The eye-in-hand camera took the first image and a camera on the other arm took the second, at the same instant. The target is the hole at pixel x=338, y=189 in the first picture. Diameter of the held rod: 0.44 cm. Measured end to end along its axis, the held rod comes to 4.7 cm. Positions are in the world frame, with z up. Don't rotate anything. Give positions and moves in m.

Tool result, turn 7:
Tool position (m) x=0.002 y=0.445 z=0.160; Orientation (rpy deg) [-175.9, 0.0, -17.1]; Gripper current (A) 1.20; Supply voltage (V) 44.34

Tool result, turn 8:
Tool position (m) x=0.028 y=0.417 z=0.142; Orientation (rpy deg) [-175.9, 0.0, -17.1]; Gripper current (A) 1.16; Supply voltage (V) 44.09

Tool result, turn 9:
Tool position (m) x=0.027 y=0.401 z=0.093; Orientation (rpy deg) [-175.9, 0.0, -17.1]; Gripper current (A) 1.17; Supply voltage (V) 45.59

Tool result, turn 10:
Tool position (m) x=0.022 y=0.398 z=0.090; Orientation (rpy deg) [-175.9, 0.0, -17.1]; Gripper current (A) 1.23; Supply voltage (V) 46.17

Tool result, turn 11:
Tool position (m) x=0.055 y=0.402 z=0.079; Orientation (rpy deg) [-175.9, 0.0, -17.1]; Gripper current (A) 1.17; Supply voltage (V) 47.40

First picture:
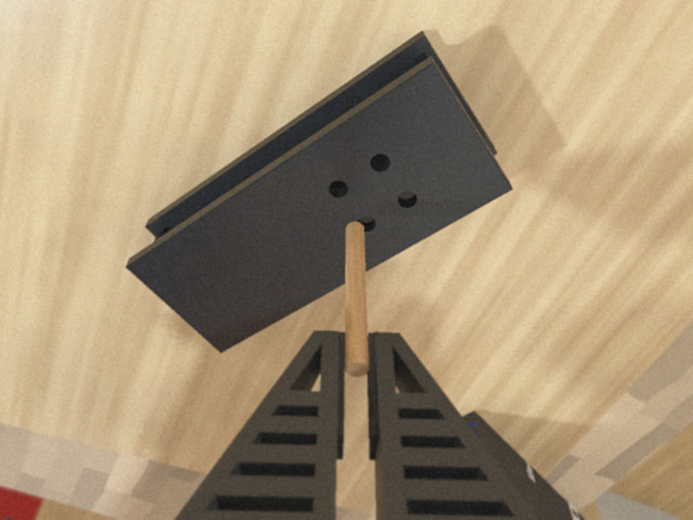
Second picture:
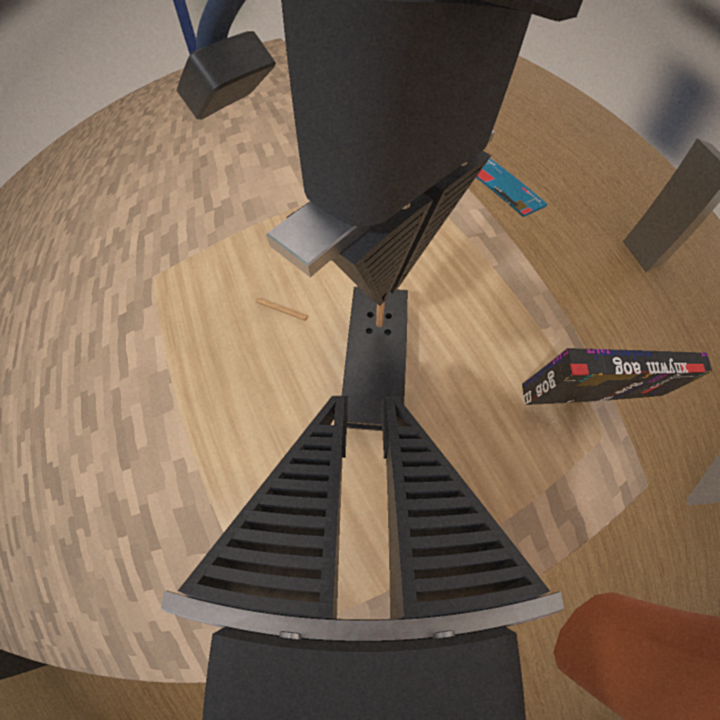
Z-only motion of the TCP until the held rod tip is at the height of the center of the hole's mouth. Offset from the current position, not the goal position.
x=0.000 y=0.000 z=-0.010

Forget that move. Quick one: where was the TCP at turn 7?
x=0.002 y=0.445 z=0.160

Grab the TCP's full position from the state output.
x=0.055 y=0.402 z=0.079
